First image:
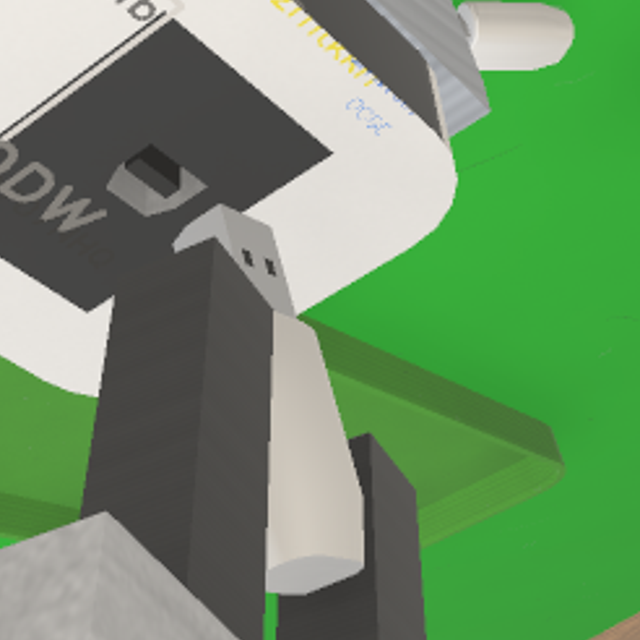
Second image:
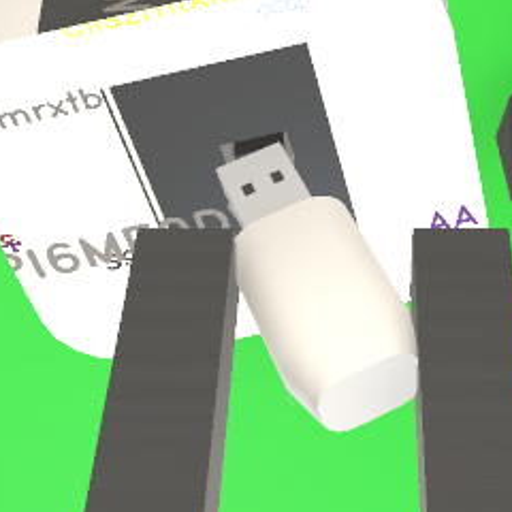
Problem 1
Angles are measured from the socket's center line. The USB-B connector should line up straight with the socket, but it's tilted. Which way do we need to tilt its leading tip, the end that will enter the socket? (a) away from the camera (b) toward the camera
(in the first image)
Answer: a

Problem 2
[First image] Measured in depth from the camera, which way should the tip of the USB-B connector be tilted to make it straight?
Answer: Away from the camera

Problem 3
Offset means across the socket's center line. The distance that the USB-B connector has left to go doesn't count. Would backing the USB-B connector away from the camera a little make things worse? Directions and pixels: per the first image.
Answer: No

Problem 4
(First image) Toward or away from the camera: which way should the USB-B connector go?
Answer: Away from the camera

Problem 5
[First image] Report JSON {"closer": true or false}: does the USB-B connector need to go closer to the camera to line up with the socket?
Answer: {"closer": false}

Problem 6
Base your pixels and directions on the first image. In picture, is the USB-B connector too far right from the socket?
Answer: Yes

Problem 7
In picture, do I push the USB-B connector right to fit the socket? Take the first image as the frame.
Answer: No

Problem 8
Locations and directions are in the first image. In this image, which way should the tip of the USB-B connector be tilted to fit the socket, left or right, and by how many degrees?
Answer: Right, 11 degrees
